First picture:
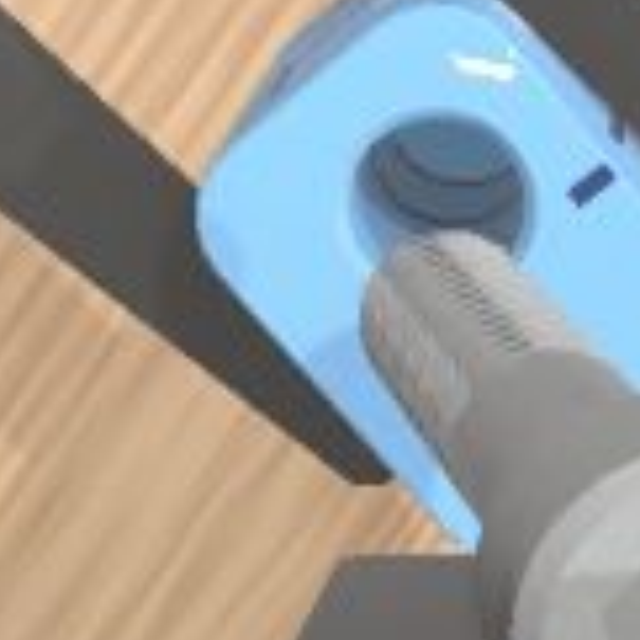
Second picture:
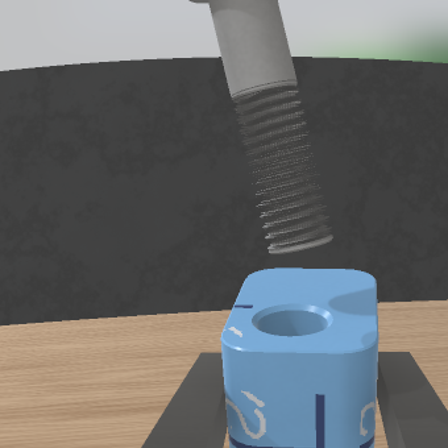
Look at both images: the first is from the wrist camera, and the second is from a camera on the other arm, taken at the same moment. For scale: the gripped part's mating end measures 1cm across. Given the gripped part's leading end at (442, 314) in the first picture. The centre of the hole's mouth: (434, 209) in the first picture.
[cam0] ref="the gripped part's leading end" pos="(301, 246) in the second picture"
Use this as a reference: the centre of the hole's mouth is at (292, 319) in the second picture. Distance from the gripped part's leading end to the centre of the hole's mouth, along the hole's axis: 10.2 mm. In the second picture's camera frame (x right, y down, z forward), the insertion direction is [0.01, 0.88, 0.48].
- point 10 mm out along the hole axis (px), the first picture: (421, 255)
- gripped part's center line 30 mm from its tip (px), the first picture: (586, 492)
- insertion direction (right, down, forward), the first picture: [-0.03, -0.42, 0.91]
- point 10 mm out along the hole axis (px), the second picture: (290, 254)
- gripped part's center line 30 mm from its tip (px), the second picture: (254, 47)
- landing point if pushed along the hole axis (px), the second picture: (302, 310)
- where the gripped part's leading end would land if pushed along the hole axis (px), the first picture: (454, 263)
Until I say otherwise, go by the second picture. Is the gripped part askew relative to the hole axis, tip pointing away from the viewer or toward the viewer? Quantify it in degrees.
toward, 12°
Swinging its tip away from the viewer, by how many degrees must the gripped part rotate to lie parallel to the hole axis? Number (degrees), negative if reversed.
+12
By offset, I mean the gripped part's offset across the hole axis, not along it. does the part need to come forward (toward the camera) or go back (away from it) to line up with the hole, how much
forward, 3 mm
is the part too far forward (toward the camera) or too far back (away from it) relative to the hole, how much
too far back, 3 mm
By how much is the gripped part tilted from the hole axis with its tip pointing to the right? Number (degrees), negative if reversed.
+12
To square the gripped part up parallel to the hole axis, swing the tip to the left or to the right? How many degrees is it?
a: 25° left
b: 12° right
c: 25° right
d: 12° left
d
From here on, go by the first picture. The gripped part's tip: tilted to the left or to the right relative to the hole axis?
left
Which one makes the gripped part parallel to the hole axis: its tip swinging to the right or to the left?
right
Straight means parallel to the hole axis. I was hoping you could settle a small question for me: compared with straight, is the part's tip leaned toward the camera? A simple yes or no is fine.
No
